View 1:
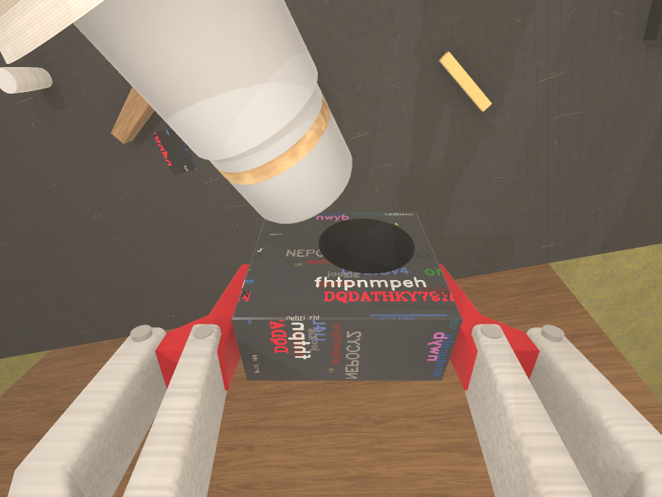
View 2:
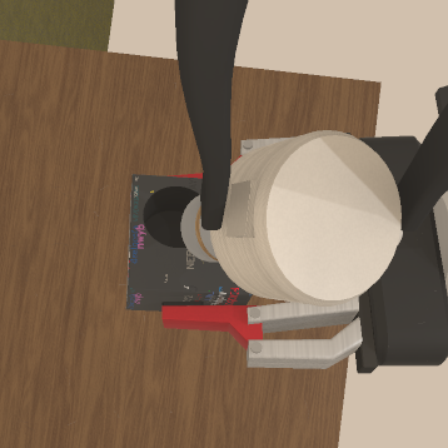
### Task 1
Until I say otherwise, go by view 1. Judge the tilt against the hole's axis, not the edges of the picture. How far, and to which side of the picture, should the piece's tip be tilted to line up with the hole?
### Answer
23.2° to the left

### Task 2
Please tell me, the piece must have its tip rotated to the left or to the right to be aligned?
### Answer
To the left.

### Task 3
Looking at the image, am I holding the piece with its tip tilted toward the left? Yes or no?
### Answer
No

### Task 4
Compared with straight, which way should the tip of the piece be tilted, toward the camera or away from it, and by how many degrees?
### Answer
Toward the camera, 20.0°

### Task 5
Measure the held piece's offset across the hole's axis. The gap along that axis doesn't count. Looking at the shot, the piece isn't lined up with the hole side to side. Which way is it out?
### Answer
Left

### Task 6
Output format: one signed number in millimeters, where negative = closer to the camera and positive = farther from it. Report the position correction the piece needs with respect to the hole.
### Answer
11
